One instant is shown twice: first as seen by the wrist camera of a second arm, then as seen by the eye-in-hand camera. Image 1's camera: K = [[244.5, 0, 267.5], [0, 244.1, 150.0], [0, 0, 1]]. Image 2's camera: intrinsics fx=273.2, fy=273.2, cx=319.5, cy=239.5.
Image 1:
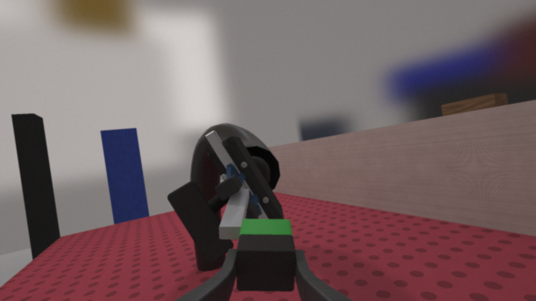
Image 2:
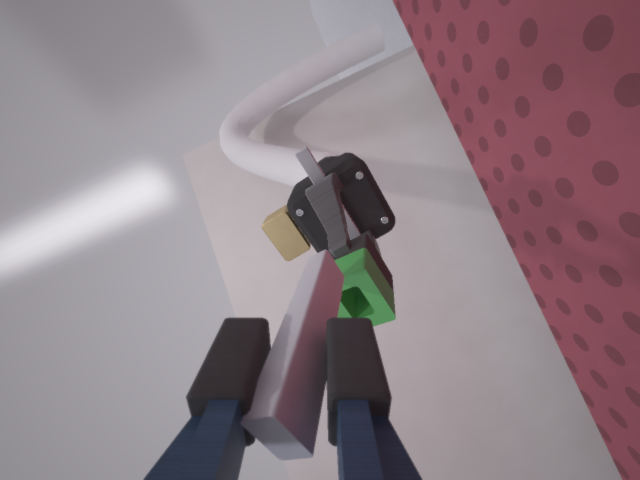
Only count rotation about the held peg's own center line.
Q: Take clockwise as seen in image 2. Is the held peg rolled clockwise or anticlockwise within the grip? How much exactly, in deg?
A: 32° anticlockwise

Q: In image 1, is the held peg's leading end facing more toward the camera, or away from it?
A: toward

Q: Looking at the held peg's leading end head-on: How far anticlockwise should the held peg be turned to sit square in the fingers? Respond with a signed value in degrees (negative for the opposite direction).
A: 32

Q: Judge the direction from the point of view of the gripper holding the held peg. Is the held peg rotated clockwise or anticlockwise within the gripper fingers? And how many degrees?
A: 32° anticlockwise

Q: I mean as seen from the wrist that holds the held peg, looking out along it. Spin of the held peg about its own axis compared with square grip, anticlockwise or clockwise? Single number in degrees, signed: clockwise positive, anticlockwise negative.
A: -32
